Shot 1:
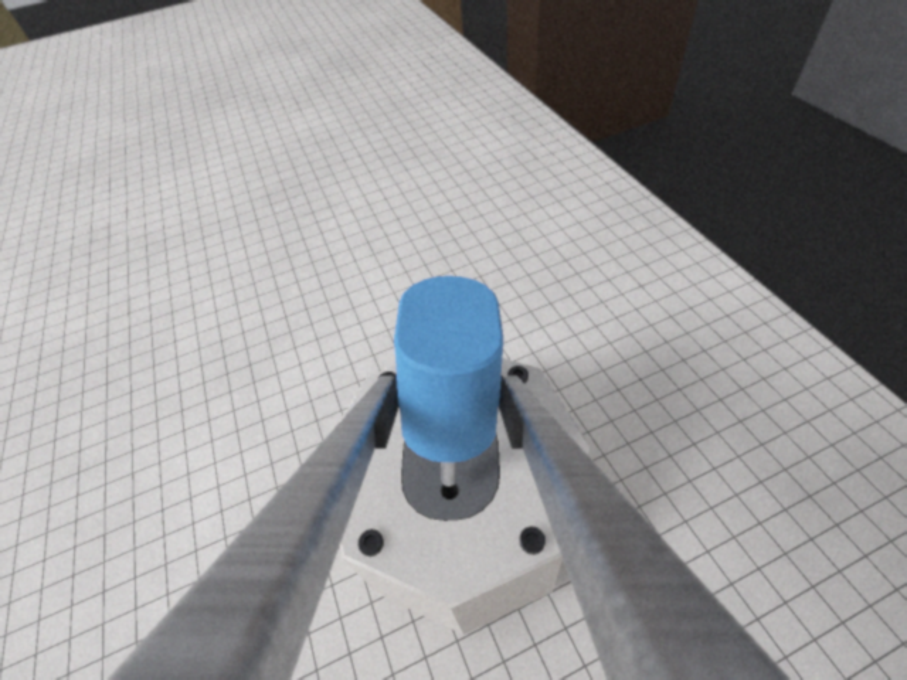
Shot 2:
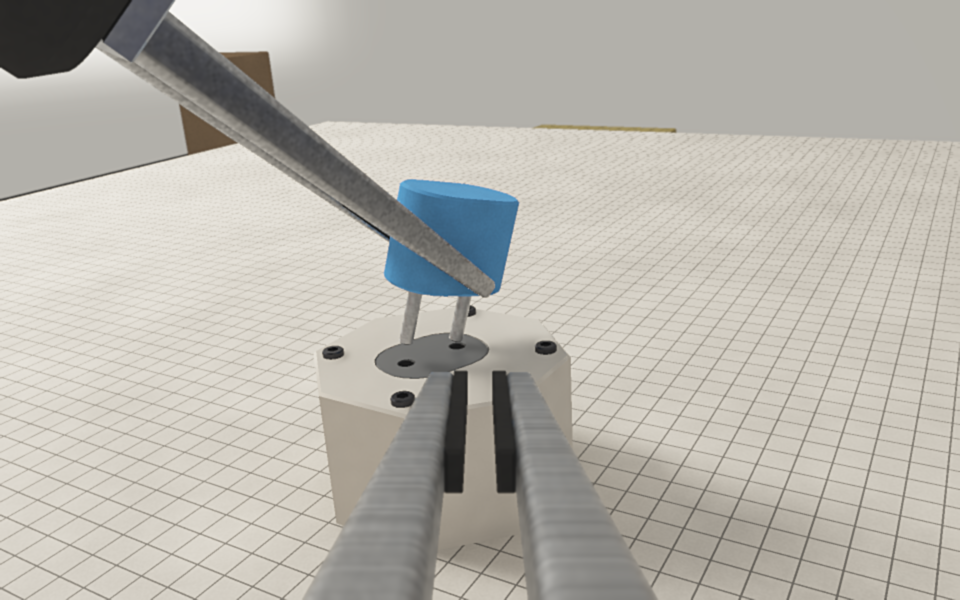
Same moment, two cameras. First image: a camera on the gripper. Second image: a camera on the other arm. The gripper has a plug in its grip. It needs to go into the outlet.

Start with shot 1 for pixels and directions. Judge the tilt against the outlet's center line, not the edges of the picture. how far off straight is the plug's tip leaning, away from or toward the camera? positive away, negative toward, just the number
-13°
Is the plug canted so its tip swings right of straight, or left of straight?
Left
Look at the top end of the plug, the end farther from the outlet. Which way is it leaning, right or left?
Right
